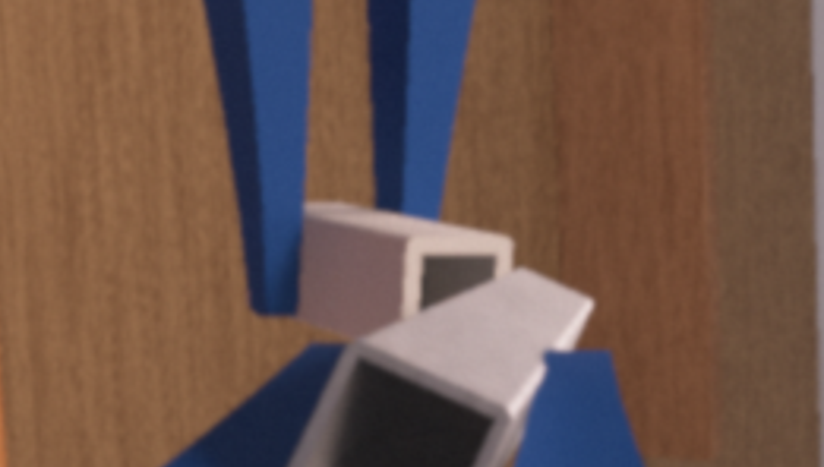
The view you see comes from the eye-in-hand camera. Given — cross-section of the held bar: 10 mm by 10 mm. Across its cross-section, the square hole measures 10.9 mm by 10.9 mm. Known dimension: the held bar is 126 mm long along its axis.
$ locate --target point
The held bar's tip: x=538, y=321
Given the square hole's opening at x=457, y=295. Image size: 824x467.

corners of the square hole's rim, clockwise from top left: x=421, y=254, x=497, y=253, x=492, y=336, x=416, y=339
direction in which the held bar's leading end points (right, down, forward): [-0.06, 0.09, 0.99]
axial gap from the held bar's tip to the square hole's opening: 2.36 cm
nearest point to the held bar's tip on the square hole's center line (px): x=548, y=319
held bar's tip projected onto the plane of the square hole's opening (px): x=447, y=297
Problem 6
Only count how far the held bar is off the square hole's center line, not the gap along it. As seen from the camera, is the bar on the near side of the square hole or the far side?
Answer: near
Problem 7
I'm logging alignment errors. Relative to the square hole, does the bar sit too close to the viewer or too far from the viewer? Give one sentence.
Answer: It sits too close to the viewer.
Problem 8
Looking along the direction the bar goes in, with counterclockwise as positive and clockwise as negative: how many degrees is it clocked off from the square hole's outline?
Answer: -22.7°
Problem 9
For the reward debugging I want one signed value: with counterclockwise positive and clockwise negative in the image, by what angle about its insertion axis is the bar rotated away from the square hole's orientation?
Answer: -22.7°
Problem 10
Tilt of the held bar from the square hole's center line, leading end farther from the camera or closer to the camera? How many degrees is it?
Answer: 33.4° farther
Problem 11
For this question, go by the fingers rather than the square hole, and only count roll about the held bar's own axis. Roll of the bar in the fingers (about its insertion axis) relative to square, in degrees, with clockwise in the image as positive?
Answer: 22.7°
